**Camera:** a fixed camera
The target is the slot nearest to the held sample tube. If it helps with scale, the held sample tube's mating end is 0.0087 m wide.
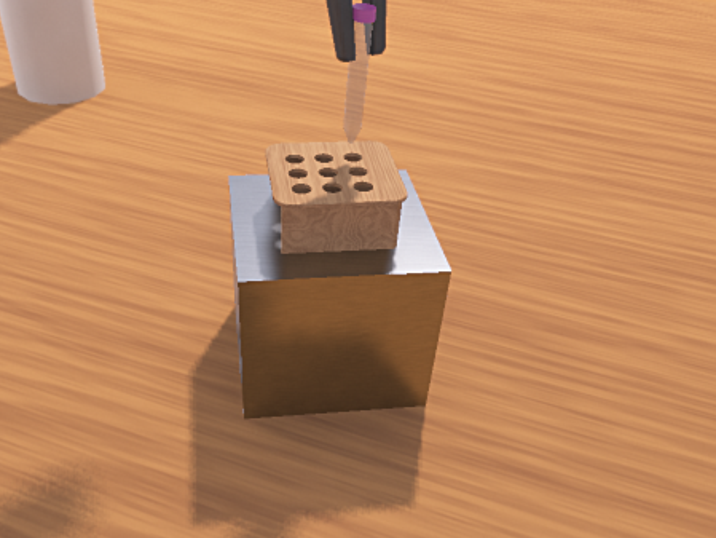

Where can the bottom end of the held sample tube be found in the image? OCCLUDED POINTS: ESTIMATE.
[350, 142]
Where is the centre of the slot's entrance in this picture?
[352, 157]
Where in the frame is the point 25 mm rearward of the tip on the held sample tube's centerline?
[355, 90]
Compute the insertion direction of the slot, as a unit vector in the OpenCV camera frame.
[-0.04, 0.74, 0.67]
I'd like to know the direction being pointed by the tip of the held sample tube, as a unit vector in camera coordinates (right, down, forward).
[-0.06, 0.76, 0.65]
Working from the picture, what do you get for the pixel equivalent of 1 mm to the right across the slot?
2.1
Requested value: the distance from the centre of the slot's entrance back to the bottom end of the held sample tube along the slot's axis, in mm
8.4
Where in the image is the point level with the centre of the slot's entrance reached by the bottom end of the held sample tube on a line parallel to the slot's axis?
[349, 159]
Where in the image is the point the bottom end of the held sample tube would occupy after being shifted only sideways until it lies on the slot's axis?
[354, 141]
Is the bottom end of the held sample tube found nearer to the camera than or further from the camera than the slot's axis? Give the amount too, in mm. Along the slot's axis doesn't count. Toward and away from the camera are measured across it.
2.2 mm nearer
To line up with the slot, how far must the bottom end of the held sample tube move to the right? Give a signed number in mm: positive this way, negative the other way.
1.5
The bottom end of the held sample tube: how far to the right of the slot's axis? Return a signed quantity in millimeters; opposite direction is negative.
-1.5
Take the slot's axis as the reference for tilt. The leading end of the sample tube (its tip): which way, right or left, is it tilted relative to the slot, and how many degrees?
Left, 2°
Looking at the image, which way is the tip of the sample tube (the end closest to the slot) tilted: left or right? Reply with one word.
left
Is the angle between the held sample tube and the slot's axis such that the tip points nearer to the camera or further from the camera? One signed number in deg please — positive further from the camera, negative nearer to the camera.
-2
